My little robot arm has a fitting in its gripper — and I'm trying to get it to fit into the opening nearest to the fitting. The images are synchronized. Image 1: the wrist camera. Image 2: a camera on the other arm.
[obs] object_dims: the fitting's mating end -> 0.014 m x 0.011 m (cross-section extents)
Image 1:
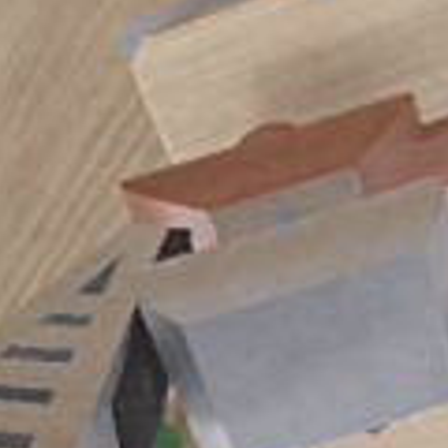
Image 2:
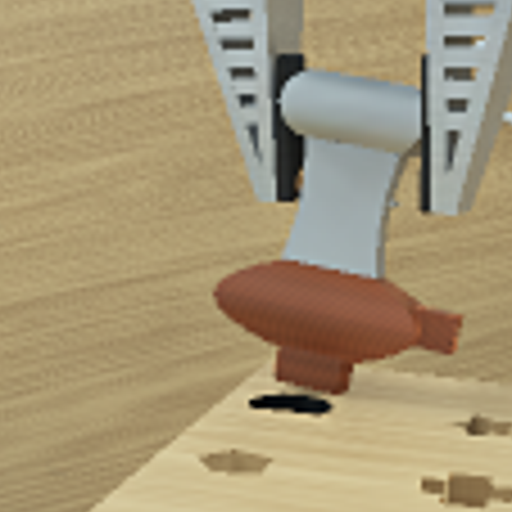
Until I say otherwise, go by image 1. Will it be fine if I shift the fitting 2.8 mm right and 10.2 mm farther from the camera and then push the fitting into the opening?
No. Tilt the fitting's tail end 5° left and 7° farther from the camera, pivoting on its tip. Roll it 4° counterclockwise, as seen from its tail end. Then make that move, and push it straight in.
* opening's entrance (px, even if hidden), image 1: (297, 233)
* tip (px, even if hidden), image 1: (277, 170)
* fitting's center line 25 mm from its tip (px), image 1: (293, 230)
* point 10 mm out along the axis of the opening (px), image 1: (298, 267)
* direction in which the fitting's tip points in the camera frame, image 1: [-0.12, -0.16, 0.98]
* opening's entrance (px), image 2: (290, 405)
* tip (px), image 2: (310, 384)
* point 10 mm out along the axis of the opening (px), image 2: (293, 349)
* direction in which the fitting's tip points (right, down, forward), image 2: [-0.20, 0.96, 0.21]
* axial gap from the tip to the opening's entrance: 1.3 mm
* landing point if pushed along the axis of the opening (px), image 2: (310, 391)
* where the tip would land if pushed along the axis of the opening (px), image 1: (278, 167)
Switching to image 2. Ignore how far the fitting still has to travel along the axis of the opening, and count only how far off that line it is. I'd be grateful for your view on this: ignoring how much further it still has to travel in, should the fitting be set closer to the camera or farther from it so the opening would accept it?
closer
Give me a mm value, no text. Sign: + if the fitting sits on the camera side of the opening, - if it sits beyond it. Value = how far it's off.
-10.1
